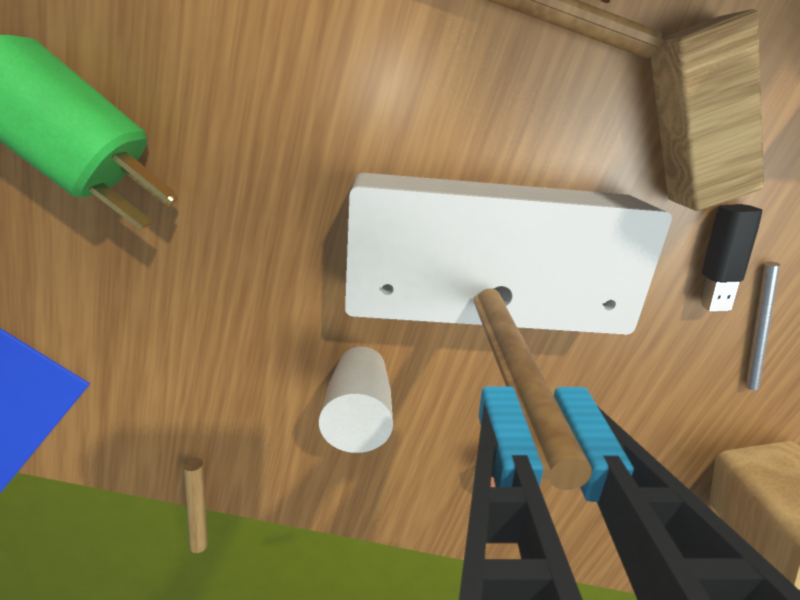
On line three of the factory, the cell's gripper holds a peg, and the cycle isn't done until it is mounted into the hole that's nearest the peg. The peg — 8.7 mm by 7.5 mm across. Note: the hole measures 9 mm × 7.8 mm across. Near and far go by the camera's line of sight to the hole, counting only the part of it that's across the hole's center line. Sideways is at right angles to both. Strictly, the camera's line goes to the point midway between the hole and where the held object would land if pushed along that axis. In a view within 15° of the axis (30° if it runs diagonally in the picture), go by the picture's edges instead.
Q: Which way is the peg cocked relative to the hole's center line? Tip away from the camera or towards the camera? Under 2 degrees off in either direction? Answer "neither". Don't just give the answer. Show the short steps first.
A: Tip at (488, 299)
50 mm back along its center line: (532, 393)
If it were straight, that would be at (532, 393)
The difference has a component of 0.0 px away from the camera
At about 3.64 px/mm, that's 0.0 / 3.64 = 0.0 mm
Its back end leans asin(0.0 / 50) = 0° that way
Final answer: neither
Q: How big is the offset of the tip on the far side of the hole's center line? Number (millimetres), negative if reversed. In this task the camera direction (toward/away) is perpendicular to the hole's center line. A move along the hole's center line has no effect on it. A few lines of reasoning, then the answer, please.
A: Tip at (488, 299), hole at (500, 297)
Gap along the axis ≈ 1.7 mm
Pushed straight in, it lands at (487, 296)
Its miss has a component of 5.7 px towards the camera
Scale that way ≈ 2.76 px/mm
Offset = 5.7 / 2.76 = 2.1 mm
Final answer: -2.1
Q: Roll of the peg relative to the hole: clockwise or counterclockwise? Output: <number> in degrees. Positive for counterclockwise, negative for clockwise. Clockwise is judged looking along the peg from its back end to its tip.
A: +4
